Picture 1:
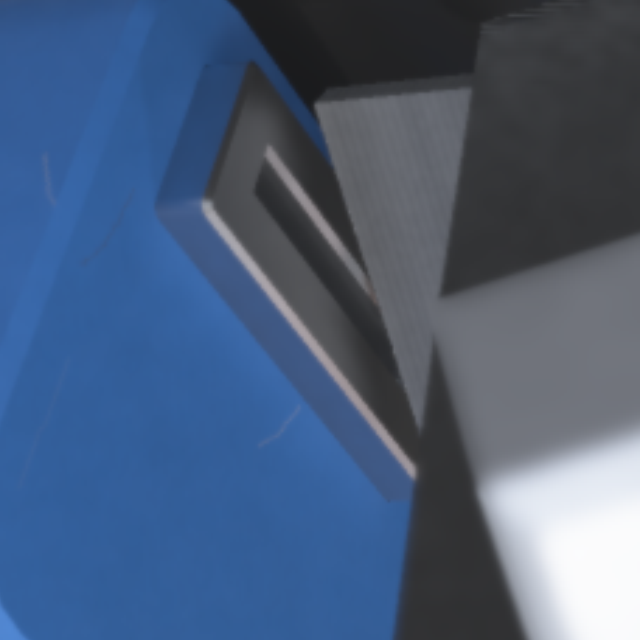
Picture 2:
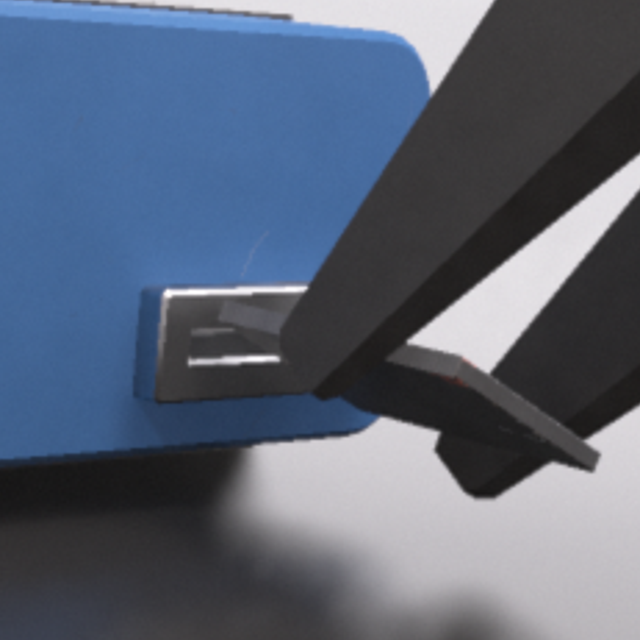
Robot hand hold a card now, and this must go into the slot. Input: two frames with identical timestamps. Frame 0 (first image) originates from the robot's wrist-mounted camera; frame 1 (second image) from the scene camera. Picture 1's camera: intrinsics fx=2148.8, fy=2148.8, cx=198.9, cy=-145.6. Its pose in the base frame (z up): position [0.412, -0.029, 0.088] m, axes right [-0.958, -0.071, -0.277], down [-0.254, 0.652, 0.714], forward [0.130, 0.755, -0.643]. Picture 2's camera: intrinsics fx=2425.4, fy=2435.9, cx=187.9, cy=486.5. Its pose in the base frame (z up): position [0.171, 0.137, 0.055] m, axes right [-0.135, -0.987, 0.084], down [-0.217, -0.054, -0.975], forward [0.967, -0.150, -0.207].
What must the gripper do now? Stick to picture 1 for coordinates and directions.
Turn the card 26° counterclockwise, as seen from its rear end. Shift the card 1.3 mm down in the image. Then slide it straight in.
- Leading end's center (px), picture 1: (373, 267)
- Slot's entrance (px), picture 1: (352, 289)
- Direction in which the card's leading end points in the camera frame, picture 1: [-0.84, 0.15, 0.52]
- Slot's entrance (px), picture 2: (283, 342)
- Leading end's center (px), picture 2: (294, 357)
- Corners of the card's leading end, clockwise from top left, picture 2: (224, 300), (367, 392), (359, 410), (216, 319)
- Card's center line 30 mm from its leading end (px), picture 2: (514, 412)
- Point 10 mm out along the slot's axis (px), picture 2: (351, 359)
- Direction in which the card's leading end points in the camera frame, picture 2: [-0.66, -0.21, 0.73]
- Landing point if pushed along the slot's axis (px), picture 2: (285, 355)
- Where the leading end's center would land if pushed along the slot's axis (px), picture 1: (353, 268)
